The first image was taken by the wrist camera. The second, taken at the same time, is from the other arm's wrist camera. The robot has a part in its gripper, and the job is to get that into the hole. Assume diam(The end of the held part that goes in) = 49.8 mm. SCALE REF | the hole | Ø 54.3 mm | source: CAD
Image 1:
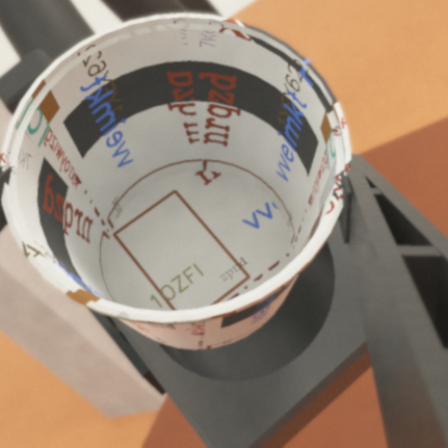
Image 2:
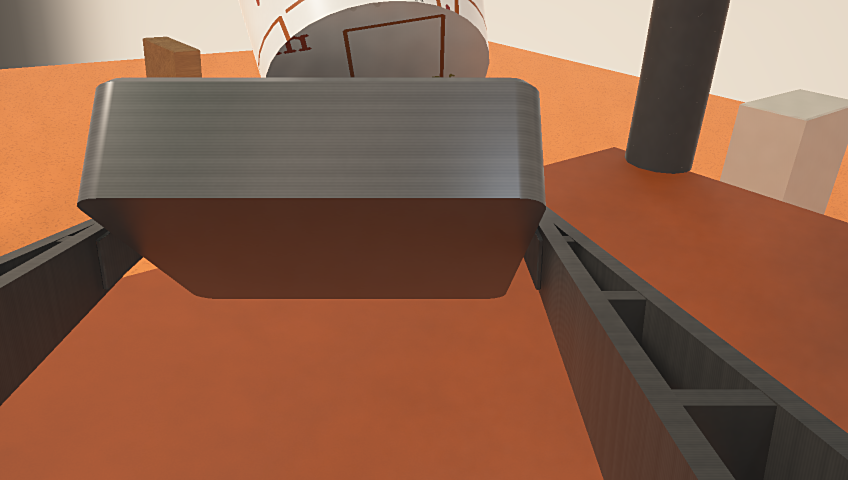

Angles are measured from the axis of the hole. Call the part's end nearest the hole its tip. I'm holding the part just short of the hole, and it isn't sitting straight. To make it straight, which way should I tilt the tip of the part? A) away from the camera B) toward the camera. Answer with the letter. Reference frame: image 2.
A
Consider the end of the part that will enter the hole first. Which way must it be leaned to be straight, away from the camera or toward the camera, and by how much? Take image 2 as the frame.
Away from the camera, 6°
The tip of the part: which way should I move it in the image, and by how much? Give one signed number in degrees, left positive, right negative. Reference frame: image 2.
10°
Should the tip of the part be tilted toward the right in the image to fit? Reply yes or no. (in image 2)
no
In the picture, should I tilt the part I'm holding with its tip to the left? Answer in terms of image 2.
Yes
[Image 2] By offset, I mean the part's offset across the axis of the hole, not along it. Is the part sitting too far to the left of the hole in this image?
No
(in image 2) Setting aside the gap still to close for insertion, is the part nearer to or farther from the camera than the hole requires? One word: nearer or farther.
nearer
